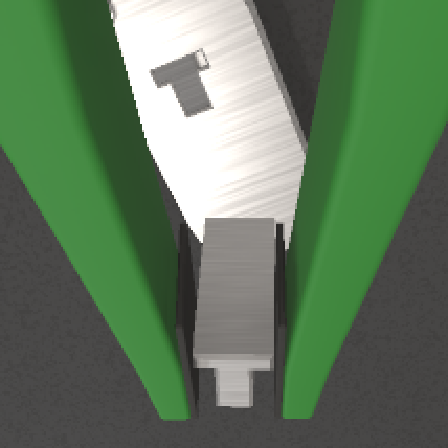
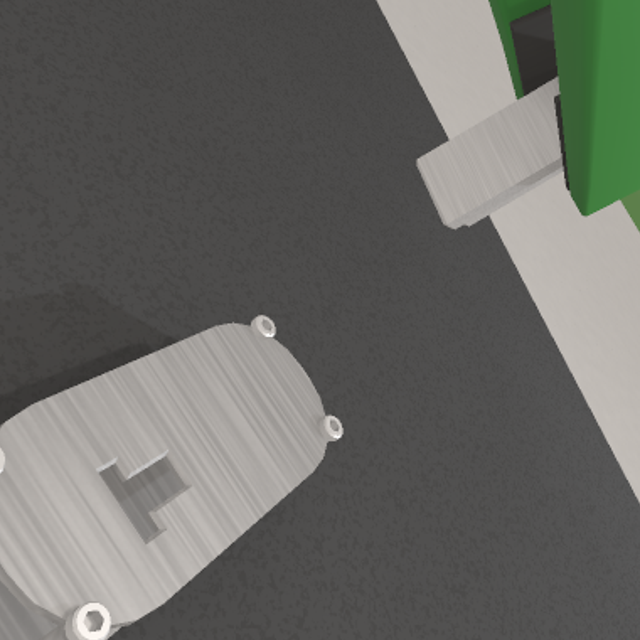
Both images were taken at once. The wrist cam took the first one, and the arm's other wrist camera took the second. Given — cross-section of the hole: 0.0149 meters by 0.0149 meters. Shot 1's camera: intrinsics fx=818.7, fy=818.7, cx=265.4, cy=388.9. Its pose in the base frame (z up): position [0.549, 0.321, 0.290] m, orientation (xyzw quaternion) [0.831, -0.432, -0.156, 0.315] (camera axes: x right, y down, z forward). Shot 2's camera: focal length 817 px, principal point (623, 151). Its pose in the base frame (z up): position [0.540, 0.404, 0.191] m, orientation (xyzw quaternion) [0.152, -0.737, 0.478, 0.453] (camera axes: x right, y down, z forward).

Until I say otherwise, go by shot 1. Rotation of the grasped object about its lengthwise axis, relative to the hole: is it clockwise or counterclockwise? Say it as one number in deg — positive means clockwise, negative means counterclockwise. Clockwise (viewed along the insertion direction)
21.4
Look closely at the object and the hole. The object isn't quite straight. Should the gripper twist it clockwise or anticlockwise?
anticlockwise
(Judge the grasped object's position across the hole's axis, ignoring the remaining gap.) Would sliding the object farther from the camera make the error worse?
Yes
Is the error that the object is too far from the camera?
Yes
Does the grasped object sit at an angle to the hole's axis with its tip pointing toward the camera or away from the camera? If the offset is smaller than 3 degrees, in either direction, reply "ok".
toward
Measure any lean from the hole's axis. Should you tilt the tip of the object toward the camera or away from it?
away
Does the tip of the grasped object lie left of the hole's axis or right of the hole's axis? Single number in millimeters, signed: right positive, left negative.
16.0
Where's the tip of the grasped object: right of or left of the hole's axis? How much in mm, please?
right, 16.0 mm
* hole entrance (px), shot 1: (187, 87)
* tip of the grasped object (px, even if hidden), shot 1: (241, 243)
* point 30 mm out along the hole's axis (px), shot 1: (181, 132)
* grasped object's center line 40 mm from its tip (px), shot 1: (234, 382)
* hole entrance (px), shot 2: (152, 486)
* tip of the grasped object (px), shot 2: (444, 203)
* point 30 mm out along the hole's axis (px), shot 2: (271, 403)
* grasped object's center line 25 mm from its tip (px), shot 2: (557, 137)
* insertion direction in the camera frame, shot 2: [-0.81, 0.57, 0.13]
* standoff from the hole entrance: 75.3 mm
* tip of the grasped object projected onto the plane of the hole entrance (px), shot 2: (153, 411)
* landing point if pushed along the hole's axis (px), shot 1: (243, 104)
